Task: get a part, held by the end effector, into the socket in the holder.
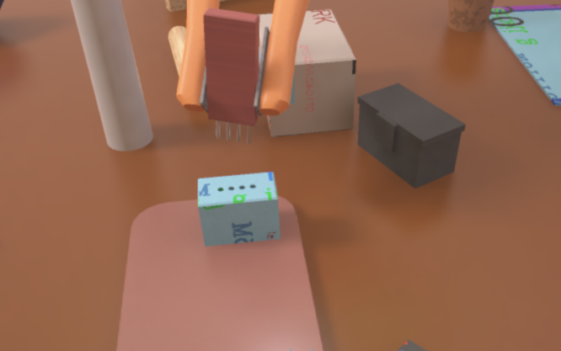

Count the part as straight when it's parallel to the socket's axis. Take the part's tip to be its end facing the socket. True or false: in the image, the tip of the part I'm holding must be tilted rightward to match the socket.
True

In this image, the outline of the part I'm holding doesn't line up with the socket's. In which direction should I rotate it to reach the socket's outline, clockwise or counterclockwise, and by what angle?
Counterclockwise, 18°.

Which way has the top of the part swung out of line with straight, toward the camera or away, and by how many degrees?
Toward the camera, 2°

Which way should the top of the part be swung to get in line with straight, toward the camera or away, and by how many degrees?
Away from the camera, 2°

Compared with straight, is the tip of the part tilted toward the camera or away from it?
The tip is tilted 2° away from the camera.

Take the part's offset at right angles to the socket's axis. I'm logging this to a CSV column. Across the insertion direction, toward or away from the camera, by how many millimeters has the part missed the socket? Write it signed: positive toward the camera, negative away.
-11

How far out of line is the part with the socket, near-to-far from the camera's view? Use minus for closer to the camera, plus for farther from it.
+11 mm

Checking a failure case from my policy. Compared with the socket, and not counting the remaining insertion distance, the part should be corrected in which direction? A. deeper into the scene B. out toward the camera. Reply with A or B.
B
